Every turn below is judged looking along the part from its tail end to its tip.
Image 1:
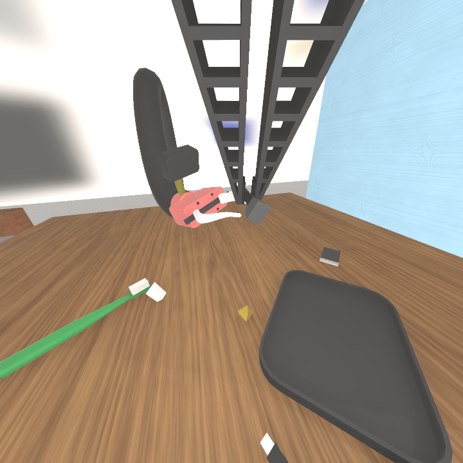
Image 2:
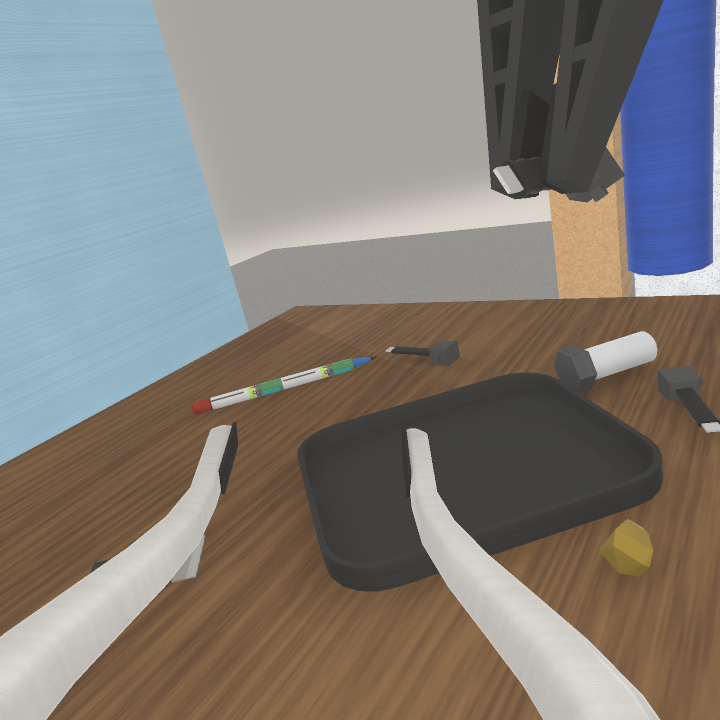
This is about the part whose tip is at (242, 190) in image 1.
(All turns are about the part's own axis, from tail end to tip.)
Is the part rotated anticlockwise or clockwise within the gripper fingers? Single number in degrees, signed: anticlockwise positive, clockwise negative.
-30

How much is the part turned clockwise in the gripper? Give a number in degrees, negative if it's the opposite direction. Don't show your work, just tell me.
30
